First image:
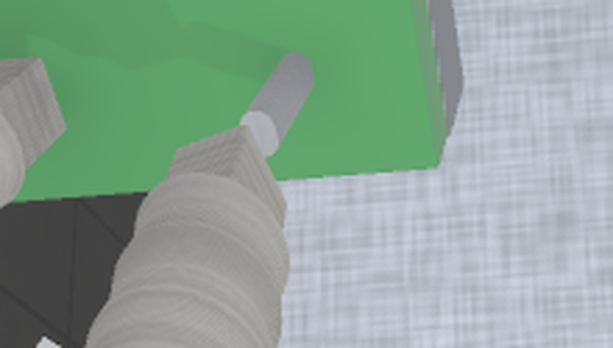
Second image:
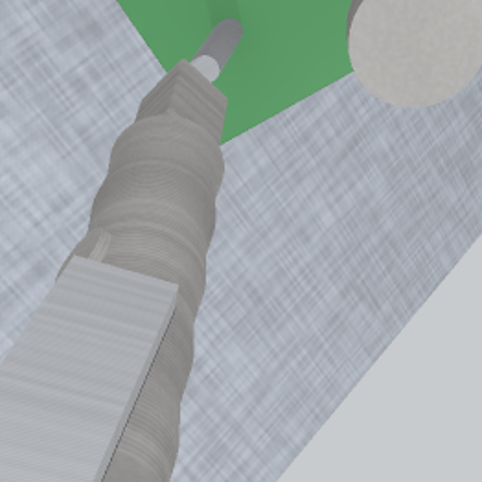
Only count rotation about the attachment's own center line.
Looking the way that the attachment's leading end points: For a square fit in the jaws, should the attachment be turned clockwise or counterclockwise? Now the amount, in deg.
30° counterclockwise

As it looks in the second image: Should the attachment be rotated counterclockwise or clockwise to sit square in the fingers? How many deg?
30° counterclockwise

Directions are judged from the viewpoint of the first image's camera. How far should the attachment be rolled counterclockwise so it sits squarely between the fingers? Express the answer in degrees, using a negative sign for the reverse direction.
30
